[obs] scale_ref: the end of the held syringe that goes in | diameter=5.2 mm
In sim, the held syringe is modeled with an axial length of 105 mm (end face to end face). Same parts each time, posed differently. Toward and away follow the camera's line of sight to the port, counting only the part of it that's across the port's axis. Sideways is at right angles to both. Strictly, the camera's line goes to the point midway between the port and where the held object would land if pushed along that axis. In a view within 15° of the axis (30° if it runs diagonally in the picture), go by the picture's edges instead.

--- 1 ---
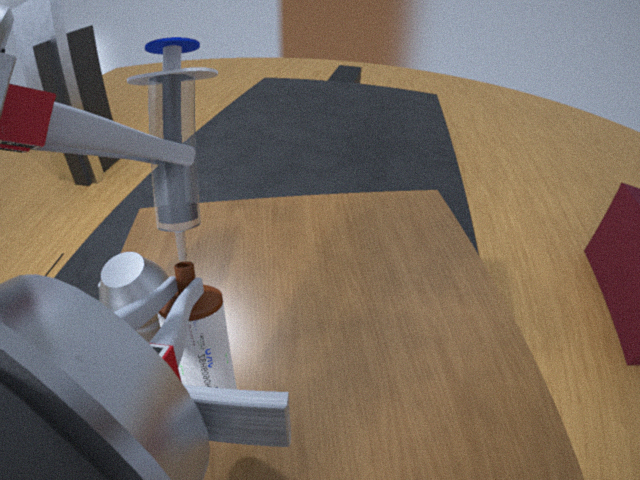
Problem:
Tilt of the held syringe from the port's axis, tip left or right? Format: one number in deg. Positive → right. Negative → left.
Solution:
0
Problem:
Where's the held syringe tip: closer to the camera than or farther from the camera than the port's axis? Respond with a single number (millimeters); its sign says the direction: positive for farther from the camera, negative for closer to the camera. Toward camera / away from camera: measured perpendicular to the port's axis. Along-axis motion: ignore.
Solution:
5
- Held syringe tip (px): (183, 259)
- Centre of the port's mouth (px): (183, 264)
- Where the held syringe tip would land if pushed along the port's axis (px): (183, 261)
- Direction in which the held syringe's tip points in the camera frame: [0.00, 0.95, 0.30]

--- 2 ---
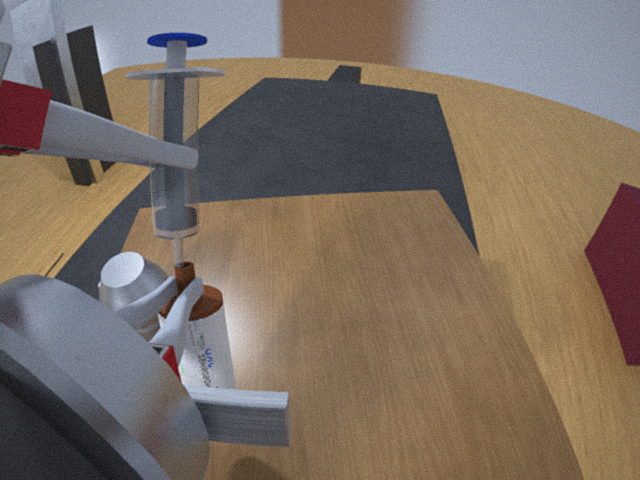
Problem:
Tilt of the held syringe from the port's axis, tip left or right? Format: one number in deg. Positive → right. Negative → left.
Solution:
-2
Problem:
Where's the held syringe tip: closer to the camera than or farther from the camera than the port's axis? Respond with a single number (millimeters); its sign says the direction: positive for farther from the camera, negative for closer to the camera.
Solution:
-1
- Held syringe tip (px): (180, 265)
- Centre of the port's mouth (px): (183, 264)
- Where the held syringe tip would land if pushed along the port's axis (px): (180, 266)
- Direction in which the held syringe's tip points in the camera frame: [-0.07, 0.94, 0.34]

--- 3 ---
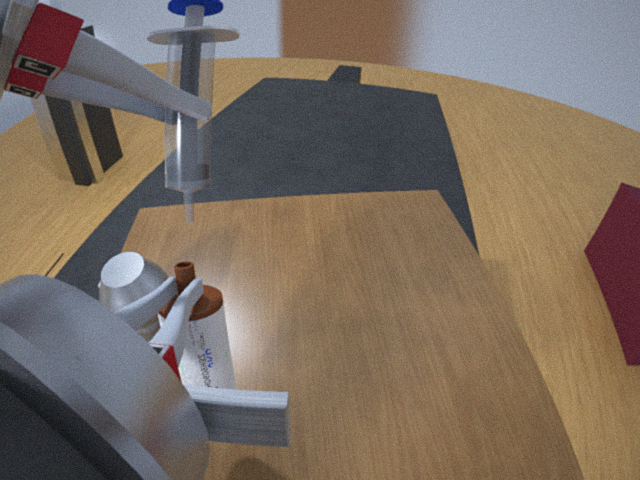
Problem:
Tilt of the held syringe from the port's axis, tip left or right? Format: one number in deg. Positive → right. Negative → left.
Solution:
-2
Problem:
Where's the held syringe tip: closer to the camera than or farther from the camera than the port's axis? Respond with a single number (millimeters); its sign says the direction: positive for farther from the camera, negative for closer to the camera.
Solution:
3
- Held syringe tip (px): (190, 221)
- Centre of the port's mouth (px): (183, 264)
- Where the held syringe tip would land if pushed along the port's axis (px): (194, 260)
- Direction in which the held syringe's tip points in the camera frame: [-0.05, 0.95, 0.30]

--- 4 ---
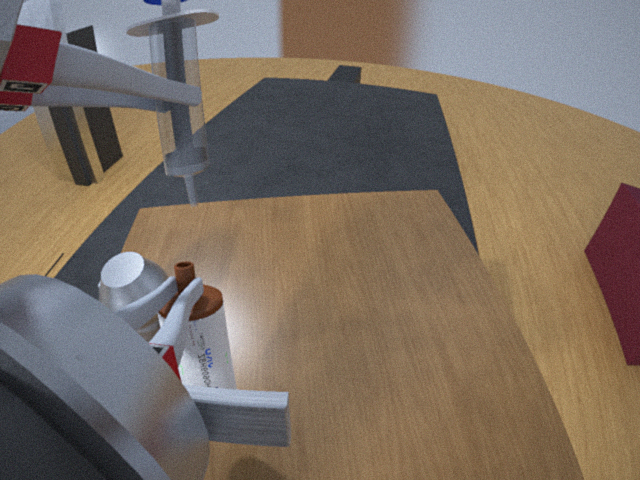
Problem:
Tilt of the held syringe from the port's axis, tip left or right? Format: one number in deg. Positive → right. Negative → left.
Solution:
6
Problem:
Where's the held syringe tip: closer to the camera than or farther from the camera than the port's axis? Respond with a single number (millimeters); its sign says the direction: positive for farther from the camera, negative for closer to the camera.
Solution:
6
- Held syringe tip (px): (194, 205)
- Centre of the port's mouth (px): (183, 264)
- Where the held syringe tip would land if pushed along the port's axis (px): (199, 258)
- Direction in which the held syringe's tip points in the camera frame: [0.07, 0.92, 0.39]

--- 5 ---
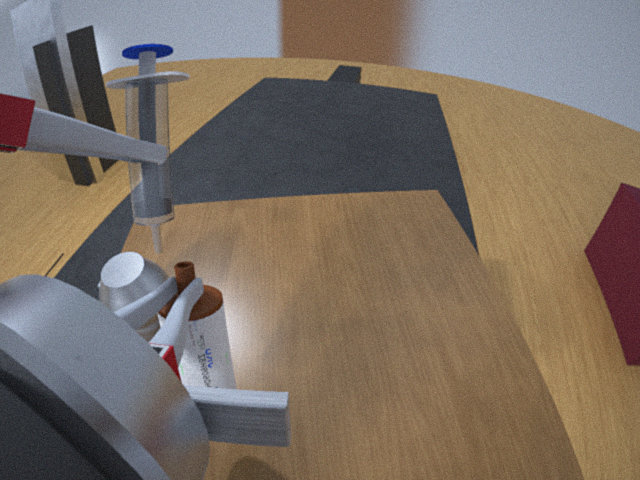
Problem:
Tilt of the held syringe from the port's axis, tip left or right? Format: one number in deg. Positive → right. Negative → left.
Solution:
0
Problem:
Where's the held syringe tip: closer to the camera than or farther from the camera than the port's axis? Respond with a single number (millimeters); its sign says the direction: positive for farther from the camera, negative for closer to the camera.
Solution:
18
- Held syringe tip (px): (159, 252)
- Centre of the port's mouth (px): (183, 264)
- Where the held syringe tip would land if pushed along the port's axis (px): (159, 256)
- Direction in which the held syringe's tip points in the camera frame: [0.00, 0.95, 0.30]

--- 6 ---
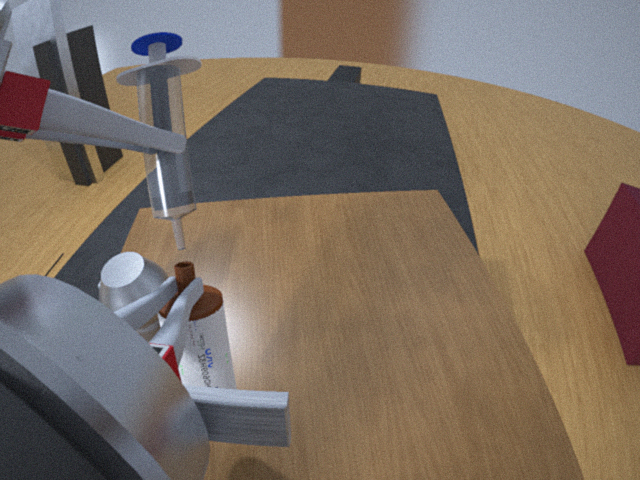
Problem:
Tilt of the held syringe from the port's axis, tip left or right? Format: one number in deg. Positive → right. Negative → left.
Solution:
4
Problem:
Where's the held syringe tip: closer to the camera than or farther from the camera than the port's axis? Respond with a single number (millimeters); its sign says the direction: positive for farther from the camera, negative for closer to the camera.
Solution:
3
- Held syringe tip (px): (181, 249)
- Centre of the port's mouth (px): (183, 264)
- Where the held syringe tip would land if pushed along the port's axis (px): (183, 262)
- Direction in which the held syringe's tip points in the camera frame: [0.13, 0.97, 0.20]

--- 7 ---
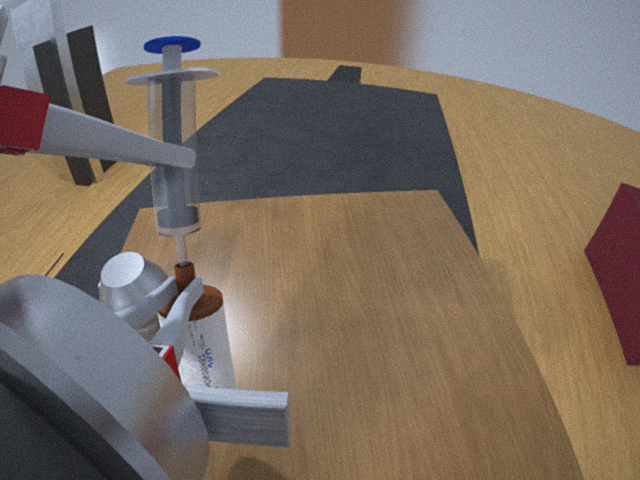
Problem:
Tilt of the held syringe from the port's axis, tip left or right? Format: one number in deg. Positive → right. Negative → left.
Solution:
0
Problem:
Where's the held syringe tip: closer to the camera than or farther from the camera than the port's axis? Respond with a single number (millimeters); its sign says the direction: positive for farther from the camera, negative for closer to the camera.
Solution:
0
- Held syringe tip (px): (183, 264)
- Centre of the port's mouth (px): (183, 264)
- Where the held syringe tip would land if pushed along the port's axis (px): (183, 264)
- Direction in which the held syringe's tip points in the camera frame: [0.00, 0.95, 0.30]

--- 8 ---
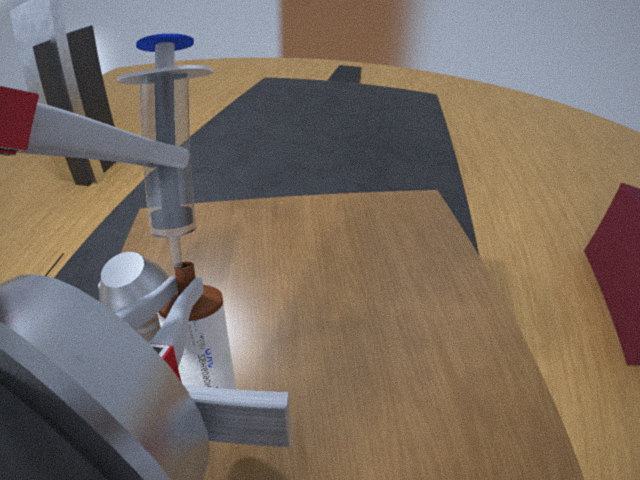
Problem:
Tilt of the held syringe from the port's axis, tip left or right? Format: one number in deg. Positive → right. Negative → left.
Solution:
0
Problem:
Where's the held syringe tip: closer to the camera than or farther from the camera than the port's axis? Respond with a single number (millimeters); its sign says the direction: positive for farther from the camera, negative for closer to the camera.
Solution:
-2
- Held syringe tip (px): (178, 265)
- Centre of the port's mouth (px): (183, 264)
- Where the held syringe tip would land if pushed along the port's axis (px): (178, 267)
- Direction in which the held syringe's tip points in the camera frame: [0.00, 0.95, 0.30]
